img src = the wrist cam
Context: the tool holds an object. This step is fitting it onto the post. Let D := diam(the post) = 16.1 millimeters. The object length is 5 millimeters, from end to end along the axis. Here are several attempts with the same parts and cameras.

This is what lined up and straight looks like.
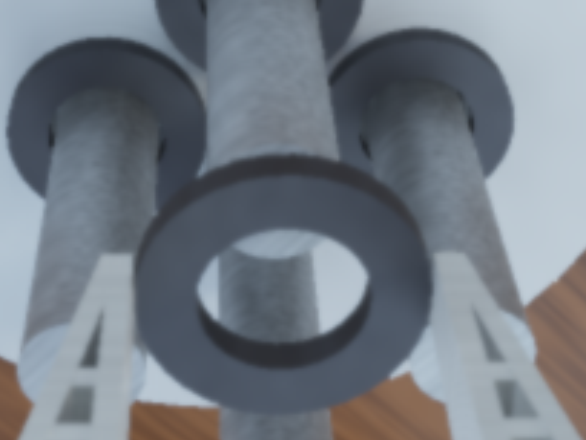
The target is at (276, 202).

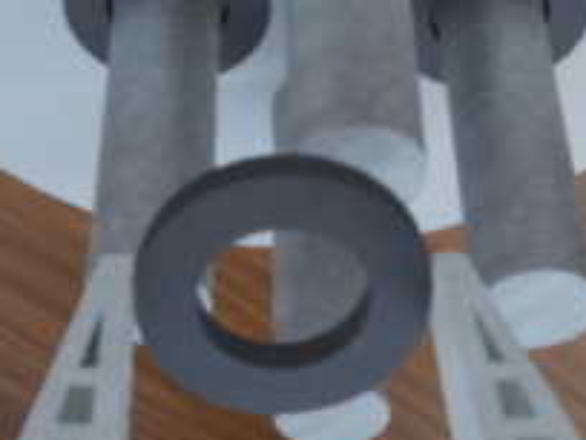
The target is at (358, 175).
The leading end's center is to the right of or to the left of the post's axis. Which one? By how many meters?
0.0089 m left
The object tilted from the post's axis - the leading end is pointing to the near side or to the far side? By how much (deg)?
14° to the far side
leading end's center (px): (282, 276)
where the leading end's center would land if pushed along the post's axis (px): (280, 188)

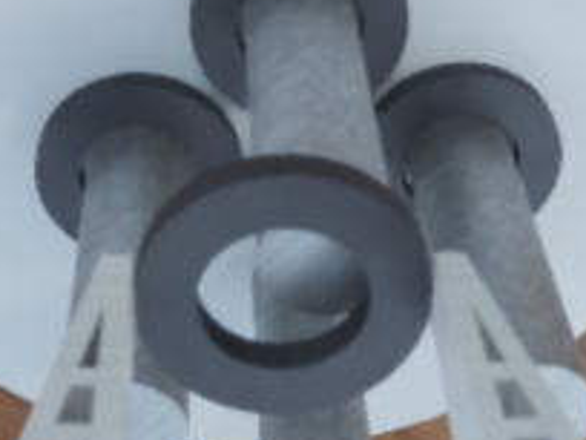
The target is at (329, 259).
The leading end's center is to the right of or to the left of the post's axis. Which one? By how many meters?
0.0054 m left
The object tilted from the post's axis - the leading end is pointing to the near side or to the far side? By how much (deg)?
0°
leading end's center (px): (282, 276)
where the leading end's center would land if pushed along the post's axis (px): (280, 258)

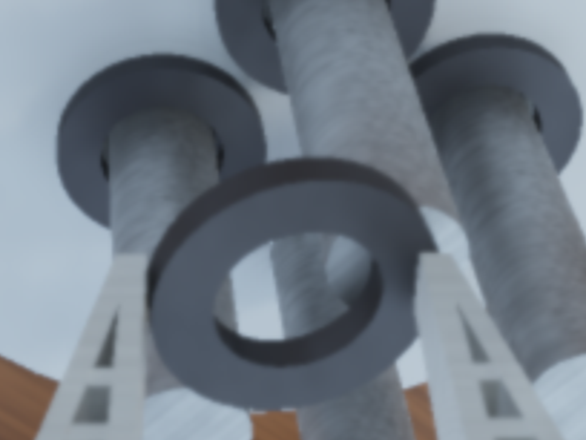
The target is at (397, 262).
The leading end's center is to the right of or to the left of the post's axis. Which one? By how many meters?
0.0119 m left
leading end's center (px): (289, 275)
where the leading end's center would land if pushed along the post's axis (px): (287, 263)

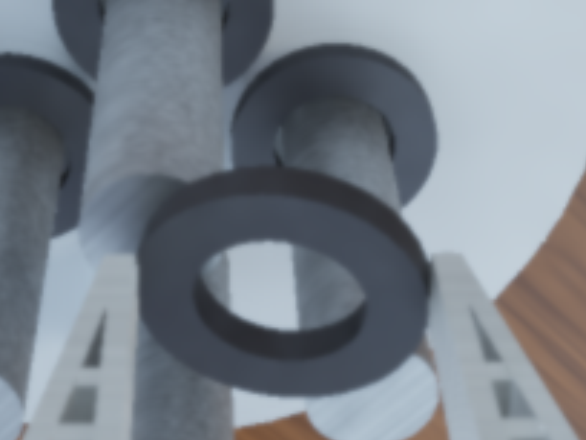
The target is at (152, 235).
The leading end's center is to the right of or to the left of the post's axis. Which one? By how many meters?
0.0143 m right
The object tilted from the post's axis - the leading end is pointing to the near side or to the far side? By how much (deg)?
10° to the near side
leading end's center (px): (284, 272)
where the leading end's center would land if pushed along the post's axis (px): (282, 251)

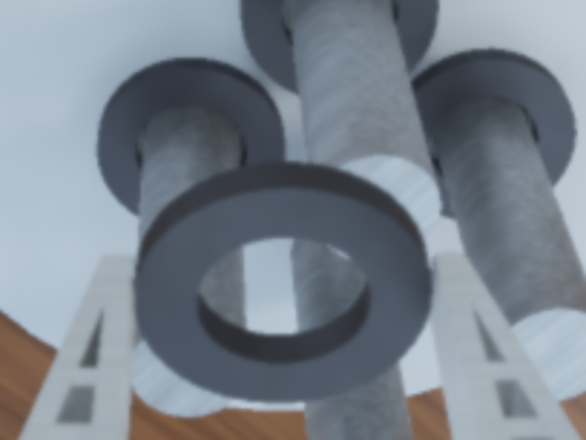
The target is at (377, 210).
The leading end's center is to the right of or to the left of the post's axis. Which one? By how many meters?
0.0120 m left
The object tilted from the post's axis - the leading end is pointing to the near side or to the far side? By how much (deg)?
8° to the near side
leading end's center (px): (282, 273)
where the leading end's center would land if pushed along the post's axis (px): (273, 161)

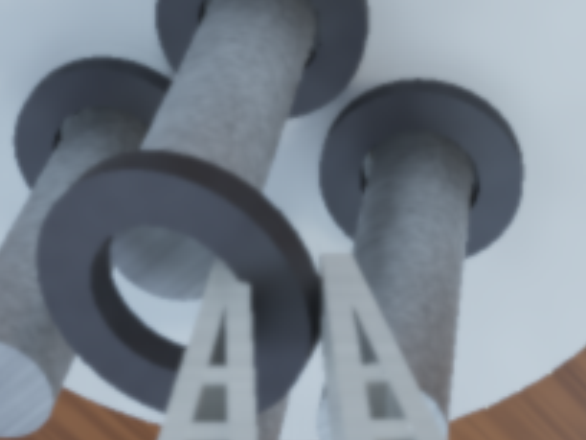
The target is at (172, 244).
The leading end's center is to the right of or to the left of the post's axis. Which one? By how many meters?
0.0029 m right
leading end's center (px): (187, 278)
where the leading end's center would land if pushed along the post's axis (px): (204, 230)

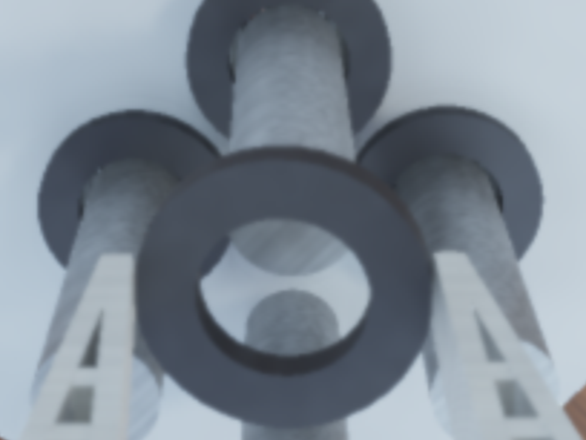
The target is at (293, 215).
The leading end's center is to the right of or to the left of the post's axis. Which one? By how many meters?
0.0011 m left
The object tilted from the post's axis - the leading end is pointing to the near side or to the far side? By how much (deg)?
0°
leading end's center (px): (285, 280)
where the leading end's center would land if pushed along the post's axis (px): (284, 228)
